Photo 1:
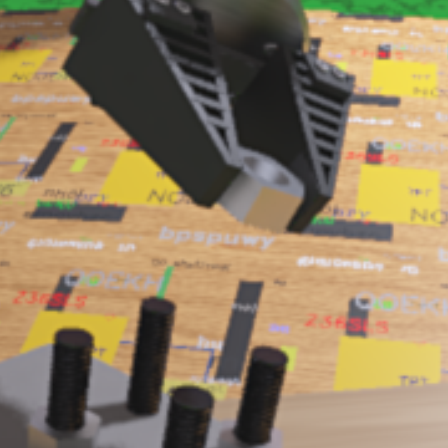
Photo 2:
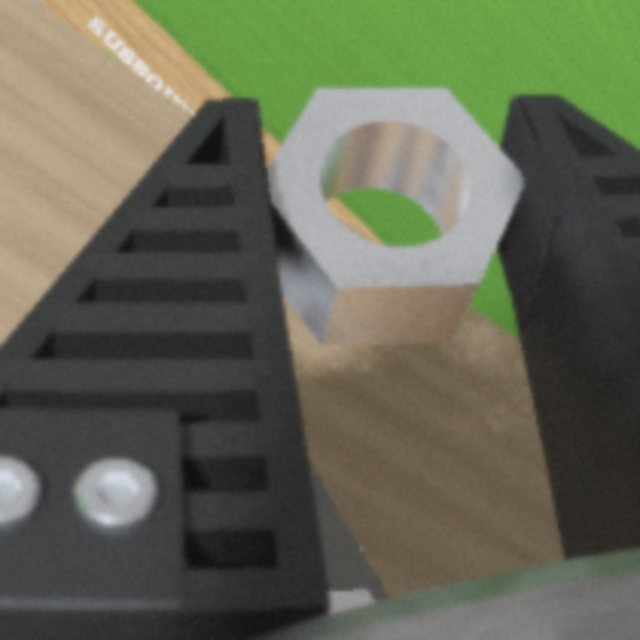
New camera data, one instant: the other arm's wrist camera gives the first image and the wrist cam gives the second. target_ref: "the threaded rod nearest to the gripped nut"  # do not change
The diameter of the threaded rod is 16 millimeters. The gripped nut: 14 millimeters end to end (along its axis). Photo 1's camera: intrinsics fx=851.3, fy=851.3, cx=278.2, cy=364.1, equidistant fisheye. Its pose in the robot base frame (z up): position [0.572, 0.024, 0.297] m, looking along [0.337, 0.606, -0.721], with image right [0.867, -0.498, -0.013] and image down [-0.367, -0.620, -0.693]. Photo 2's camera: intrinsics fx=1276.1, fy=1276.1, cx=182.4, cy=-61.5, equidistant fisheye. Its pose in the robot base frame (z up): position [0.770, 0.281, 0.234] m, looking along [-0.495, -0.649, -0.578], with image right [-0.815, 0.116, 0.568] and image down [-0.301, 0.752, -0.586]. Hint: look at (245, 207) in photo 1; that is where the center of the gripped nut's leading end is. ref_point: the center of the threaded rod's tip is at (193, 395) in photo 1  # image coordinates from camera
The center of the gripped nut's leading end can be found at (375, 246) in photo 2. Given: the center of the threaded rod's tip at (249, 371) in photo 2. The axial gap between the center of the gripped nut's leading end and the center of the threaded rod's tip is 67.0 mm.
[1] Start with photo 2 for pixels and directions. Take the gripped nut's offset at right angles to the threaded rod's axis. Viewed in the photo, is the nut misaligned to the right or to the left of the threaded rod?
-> Left
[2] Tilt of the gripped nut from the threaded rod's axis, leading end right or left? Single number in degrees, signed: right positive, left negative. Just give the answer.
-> 12
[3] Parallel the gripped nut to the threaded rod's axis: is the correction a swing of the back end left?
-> No
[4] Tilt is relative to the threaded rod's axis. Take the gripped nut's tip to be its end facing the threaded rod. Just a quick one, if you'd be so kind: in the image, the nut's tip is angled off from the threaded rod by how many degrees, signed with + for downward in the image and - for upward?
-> +13°
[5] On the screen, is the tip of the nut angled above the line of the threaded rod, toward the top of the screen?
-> No
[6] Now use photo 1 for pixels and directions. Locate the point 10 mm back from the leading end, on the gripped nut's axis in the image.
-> (261, 180)
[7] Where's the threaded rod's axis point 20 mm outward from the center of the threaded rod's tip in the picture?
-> (202, 342)
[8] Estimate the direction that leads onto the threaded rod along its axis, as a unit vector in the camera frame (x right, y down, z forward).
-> [-0.20, 0.88, 0.43]
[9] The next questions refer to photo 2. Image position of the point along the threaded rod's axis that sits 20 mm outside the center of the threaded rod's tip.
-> (290, 344)
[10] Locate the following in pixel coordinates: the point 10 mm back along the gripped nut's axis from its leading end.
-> (389, 200)
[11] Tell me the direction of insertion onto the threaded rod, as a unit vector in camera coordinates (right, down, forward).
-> [-0.25, 0.51, 0.82]
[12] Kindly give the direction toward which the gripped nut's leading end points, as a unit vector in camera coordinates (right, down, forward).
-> [-0.03, 0.70, 0.72]
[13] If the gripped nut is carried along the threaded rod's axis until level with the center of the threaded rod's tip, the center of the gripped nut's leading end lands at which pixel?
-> (216, 367)
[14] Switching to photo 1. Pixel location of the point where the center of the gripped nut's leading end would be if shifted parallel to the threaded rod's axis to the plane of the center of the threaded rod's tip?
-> (208, 394)
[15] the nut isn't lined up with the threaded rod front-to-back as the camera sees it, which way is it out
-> back, away from the camera
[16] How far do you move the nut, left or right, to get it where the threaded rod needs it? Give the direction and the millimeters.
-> 5 mm left
